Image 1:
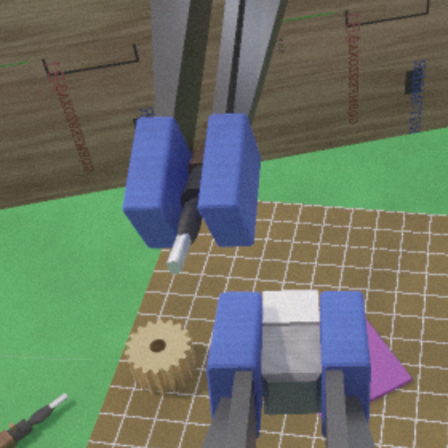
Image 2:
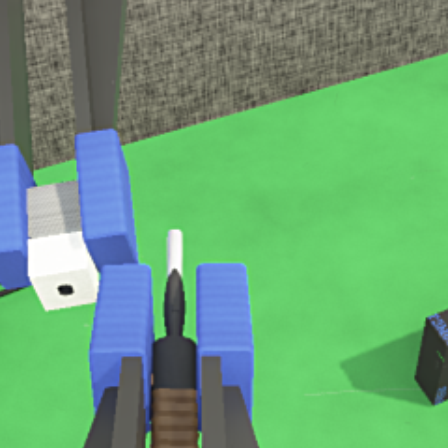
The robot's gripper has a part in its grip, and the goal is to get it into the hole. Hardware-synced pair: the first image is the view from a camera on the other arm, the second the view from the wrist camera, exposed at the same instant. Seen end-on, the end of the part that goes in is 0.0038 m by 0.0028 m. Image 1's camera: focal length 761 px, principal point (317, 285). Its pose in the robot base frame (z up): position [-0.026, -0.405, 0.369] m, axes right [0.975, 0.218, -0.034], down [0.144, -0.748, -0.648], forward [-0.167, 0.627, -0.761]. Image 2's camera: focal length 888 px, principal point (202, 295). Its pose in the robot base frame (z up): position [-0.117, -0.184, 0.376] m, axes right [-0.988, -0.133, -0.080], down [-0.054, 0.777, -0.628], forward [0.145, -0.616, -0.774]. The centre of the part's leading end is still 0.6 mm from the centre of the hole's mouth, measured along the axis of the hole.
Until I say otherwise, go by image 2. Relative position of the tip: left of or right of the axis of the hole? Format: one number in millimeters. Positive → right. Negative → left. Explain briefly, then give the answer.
Tip at (174, 234), hole at (65, 290)
Gap along the axis ≈ 0.6 mm
Pushed straight in, it lands at (174, 232)
Its miss has a component of 113.5 px right
Scale that way ≈ 4.79 px/mm
Offset = 113.5 / 4.79 = 23.7 mm
Final answer: +23.7

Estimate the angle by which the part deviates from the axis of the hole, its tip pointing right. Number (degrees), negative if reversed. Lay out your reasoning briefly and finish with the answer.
Tip at (174, 234)
30 mm back along its center line: (174, 369)
If it were straight, that would be at (193, 363)
The difference has a component of 18.6 px left
At about 5.41 px/mm, that's 18.6 / 5.41 = 3.4 mm
Its tail end leans asin(3.4 / 30) = 7° that way, so its tip points right
Final answer: +7

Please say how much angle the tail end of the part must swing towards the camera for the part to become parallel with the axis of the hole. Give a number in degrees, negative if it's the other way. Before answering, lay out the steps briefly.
If it were straight, the part would be seen about 53° from end-on
It's seen about 56° from end-on
Its tail end leans 56 - 53 = 3° farther from the camera, so its tip points closer to the camera
Final answer: +3

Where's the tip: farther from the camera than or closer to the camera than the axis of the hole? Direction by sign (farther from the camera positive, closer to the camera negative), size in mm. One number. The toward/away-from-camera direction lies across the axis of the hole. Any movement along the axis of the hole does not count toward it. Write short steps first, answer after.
Image 2: tip at (174, 234), hole at (65, 290)
Image 1: tip at (173, 267), hole at (291, 311)
Let g be the gap along the axis, d the offset away from image 2's camera, and s the offset to the right in image 2
s ≈ 23.7 mm
In image 2 it looks -10.0 mm out along the axis: 0.83 g + 0.56 d - 0.04 s = -10.0
In image 1 it looks 10.0 mm out along the axis: 0.71 g - 0.7 d - 0.1 s = 10.0
Solving: g = 0.6 mm, d = -17.1 mm
Final answer: -17.1
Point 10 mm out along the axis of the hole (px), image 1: (291, 282)
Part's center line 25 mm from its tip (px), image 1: (197, 203)
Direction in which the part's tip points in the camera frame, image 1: [-0.09, 0.65, -0.76]
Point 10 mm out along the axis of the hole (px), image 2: (67, 329)
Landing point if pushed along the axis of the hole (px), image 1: (173, 269)

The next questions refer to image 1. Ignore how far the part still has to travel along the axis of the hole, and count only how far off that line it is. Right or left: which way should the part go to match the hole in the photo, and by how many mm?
Right, 27.2 mm

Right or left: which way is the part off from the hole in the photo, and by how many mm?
Left, 27.2 mm
